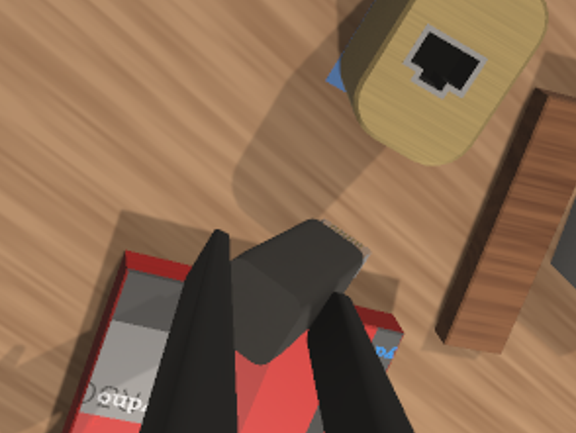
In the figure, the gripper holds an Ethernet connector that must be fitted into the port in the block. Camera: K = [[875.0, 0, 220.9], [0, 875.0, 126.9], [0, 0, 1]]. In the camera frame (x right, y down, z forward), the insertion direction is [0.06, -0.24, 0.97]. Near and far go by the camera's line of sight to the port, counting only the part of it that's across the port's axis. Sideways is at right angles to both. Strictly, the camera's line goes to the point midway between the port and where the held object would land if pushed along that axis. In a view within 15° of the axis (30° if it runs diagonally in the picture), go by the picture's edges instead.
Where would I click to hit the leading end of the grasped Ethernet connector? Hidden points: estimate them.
(340, 247)
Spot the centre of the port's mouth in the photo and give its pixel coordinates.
(445, 61)
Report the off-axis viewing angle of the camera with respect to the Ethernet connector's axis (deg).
17°
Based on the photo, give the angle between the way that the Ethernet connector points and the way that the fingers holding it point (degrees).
26°
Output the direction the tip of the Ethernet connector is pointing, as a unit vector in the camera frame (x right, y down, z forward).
[0.36, -0.04, 0.93]
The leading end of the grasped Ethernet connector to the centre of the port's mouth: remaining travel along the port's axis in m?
Unclear from nearly end-on: about 0.0000 to 0.0170 m. A look from the side would settle it.
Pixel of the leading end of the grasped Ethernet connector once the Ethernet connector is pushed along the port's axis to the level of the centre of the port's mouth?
(337, 230)
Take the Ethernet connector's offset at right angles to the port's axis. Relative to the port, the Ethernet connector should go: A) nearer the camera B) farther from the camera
A
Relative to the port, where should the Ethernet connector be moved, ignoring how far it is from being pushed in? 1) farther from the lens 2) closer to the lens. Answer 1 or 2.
2
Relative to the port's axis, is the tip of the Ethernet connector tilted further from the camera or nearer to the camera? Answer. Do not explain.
Further
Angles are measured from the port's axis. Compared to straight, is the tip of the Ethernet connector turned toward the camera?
No
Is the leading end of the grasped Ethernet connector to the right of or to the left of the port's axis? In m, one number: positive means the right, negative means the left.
-0.0355
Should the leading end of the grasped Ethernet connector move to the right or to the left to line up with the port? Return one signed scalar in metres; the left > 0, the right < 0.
-0.0355
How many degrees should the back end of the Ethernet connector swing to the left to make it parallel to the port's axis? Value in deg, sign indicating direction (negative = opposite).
-11
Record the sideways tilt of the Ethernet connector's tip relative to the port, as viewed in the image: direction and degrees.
Right, 11°
